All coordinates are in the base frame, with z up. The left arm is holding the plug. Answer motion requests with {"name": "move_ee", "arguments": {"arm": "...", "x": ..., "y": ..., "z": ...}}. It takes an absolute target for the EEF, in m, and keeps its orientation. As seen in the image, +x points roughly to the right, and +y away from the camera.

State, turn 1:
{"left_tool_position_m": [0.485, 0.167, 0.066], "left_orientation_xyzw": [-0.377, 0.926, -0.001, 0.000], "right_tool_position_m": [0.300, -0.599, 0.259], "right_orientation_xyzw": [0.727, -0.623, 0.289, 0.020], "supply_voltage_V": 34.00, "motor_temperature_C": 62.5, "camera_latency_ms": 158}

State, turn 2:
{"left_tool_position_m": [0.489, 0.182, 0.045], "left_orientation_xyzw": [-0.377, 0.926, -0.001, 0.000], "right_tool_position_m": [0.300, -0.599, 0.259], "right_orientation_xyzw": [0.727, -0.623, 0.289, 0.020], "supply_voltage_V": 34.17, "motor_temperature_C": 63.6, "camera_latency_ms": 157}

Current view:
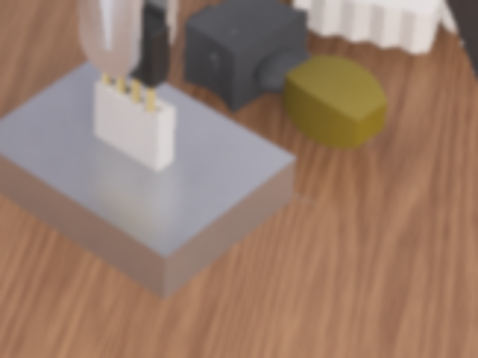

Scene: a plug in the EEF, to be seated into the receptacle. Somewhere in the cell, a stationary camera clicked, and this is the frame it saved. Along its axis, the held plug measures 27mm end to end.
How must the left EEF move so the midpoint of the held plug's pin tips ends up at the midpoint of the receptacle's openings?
{"name": "move_ee", "arguments": {"arm": "left", "x": 0.491, "y": 0.183, "z": 0.045}}
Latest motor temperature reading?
63.6 C
